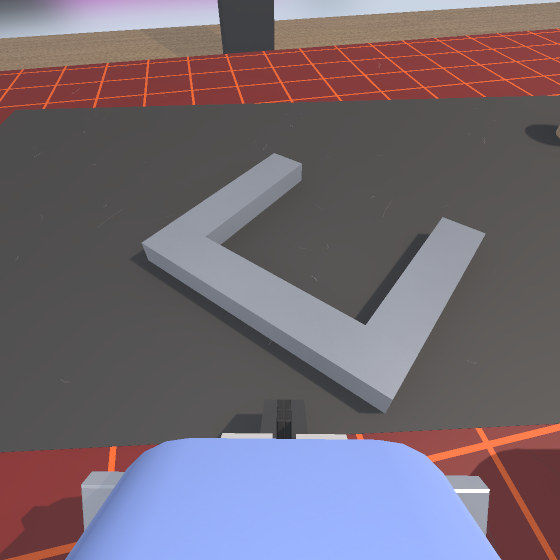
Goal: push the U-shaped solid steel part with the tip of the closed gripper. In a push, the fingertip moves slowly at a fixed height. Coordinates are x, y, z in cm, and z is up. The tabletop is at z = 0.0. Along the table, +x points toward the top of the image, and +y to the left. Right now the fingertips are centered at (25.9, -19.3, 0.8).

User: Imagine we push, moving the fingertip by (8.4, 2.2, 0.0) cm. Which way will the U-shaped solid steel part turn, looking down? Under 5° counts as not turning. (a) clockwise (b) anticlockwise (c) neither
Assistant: a

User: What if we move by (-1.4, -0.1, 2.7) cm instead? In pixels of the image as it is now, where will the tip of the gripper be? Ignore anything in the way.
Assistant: (288, 434)

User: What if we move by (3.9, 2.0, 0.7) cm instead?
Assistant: (238, 324)

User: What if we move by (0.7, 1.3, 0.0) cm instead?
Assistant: (250, 402)
